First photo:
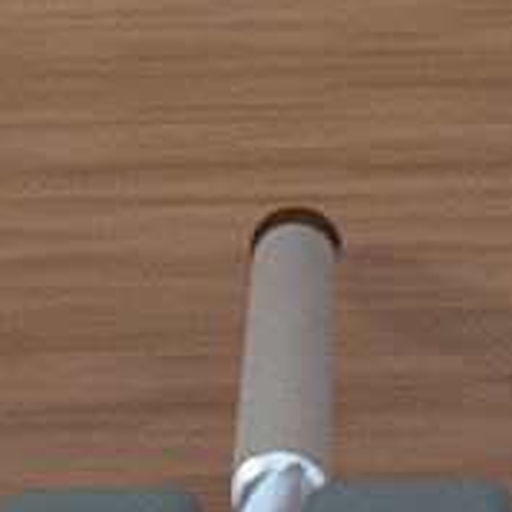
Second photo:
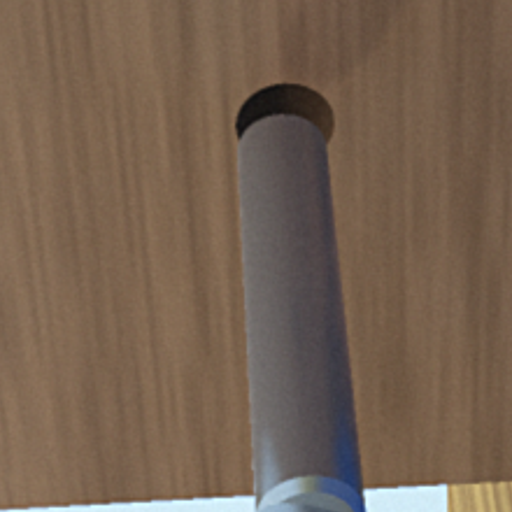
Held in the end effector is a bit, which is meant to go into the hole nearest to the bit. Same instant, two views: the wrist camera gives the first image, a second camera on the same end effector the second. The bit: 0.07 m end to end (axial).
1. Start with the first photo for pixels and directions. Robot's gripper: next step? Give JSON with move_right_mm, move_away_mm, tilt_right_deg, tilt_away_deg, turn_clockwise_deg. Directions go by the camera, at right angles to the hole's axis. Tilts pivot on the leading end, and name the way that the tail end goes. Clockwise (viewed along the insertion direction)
{"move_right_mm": 0.0, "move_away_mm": 0.3, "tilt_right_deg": 0, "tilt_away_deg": 0, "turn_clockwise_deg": 0}
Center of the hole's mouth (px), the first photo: [296, 248]
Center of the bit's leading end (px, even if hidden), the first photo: [294, 258]
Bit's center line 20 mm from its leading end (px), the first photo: [285, 401]
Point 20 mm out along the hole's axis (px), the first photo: [287, 388]
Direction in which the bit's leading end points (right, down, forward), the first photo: [-0.01, -0.40, 0.92]
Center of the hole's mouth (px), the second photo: [285, 124]
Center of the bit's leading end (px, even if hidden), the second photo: [281, 146]
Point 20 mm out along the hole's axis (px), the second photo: [302, 338]
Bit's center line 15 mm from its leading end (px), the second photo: [294, 306]
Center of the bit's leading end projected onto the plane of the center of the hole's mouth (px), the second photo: [280, 125]
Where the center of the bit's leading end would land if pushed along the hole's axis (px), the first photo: [295, 244]
